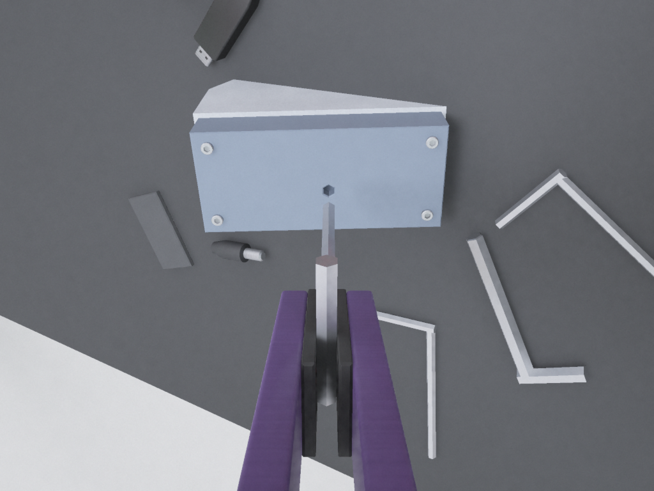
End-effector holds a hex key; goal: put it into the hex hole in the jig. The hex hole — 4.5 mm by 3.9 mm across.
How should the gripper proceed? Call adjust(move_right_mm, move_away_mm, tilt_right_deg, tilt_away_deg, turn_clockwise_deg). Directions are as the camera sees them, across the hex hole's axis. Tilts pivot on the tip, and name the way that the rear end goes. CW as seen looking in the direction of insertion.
adjust(0.0, 5.7, 0, 2, -2)
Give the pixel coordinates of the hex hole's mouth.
(328, 191)
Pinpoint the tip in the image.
(328, 207)
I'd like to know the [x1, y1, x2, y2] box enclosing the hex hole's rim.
[323, 185, 334, 196]
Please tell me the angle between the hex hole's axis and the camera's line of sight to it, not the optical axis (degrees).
25
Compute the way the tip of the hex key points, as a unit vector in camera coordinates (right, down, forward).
[0.01, -0.48, 0.88]
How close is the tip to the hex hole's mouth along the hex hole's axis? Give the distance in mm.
24.4 mm
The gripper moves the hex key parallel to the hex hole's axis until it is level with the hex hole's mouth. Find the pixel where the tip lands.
(328, 176)
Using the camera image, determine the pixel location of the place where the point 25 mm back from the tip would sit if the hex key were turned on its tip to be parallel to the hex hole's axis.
(328, 248)
